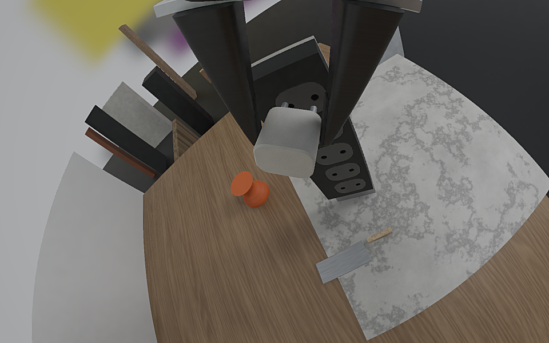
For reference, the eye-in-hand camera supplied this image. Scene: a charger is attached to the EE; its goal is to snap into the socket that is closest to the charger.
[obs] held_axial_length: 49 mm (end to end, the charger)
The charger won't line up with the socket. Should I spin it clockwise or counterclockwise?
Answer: Spin it 26° counterclockwise.
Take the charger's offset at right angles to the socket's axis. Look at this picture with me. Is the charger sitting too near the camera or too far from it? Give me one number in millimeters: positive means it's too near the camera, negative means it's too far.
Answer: +5.5 mm
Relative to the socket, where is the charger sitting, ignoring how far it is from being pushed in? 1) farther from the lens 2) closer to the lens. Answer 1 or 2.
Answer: 2
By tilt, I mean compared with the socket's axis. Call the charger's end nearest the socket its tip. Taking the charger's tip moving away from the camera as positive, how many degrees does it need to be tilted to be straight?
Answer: -4°
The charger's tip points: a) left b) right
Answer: b
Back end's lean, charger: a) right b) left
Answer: b
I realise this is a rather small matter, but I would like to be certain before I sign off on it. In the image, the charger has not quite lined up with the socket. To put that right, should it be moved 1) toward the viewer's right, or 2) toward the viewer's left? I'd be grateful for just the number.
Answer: 1
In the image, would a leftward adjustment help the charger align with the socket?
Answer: No
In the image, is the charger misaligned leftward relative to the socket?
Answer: Yes
